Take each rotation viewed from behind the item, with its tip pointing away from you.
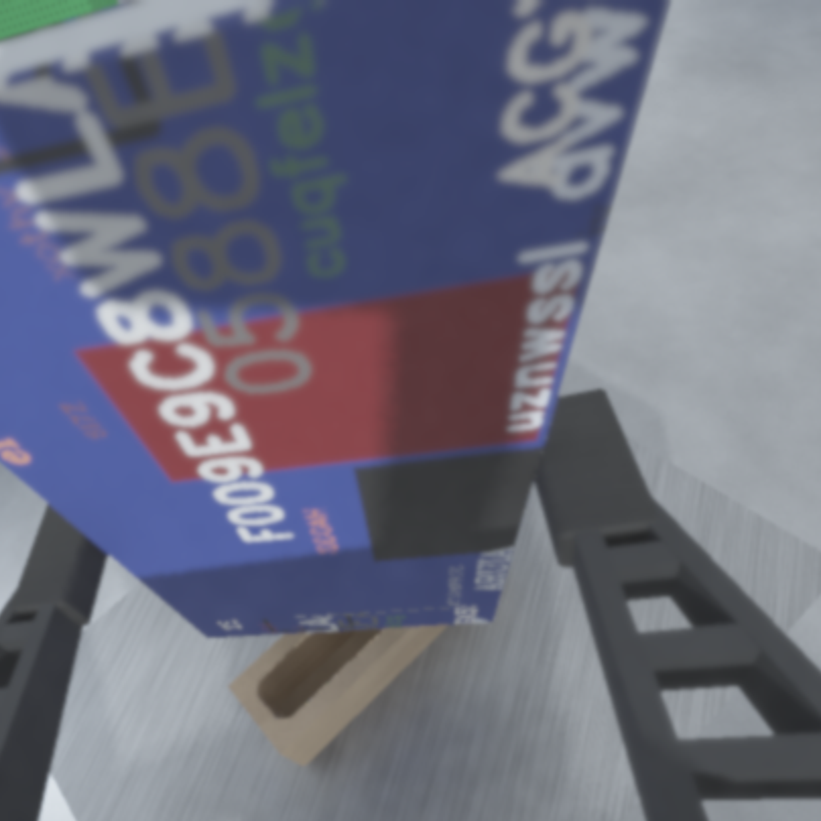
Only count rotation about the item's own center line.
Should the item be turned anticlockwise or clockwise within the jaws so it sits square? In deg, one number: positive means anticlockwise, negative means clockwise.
+1
